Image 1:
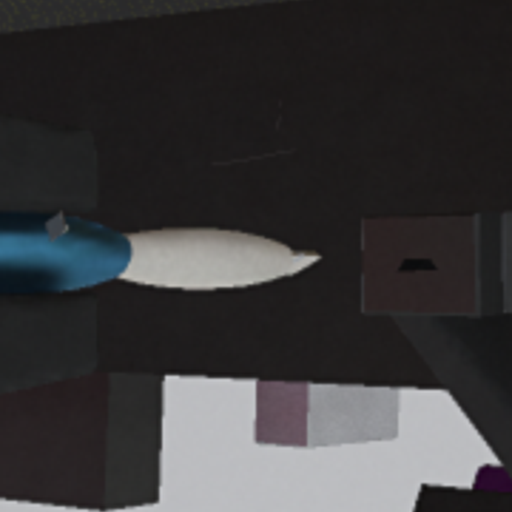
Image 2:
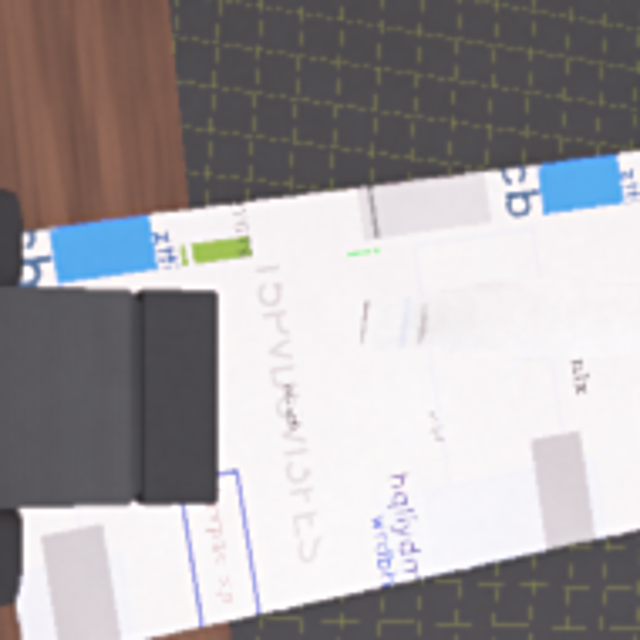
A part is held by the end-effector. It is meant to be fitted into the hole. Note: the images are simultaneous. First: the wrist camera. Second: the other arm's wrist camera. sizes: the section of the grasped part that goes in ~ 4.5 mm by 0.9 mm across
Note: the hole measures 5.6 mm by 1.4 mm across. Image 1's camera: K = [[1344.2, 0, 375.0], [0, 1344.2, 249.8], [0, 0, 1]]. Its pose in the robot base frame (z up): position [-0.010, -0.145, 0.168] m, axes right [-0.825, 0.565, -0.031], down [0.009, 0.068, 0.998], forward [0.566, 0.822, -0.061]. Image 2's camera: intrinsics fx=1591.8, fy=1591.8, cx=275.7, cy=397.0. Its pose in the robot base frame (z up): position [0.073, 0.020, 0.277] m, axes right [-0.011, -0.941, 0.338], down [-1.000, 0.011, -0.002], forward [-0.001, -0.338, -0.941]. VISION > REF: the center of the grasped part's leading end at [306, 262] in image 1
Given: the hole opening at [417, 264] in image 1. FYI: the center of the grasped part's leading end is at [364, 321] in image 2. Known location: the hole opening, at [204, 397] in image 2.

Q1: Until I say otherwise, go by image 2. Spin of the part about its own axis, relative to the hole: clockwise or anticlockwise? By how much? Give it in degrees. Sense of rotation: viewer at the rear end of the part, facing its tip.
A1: anticlockwise, 25°
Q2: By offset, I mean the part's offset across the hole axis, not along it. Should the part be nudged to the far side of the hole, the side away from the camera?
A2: No
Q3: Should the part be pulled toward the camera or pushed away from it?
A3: pulled
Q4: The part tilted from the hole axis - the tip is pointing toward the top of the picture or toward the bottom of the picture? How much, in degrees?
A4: down, 1°
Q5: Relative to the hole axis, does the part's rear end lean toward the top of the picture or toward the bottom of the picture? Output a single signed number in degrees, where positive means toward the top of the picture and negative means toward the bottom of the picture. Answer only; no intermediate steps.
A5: 1
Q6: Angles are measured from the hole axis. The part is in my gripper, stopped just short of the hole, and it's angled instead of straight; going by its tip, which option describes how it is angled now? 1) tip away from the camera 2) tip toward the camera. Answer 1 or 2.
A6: 2
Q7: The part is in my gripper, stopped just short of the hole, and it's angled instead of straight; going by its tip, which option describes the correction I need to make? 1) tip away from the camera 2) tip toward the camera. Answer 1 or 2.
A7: 1
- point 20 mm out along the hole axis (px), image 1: [313, 271]
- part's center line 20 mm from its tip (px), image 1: [177, 257]
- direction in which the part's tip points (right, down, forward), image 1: [0.58, 0.03, 0.81]
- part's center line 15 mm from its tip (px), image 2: [535, 319]
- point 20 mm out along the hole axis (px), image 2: [449, 397]
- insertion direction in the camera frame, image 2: [-0.97, 0.00, -0.25]
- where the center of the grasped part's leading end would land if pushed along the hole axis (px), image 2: [202, 319]
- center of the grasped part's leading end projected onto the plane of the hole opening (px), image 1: [373, 258]
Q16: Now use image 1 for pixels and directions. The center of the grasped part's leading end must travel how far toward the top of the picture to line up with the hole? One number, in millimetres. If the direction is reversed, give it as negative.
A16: -1.0
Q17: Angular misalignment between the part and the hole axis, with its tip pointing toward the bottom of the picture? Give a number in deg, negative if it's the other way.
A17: 3
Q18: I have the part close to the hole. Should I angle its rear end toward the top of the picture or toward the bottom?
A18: Bottom
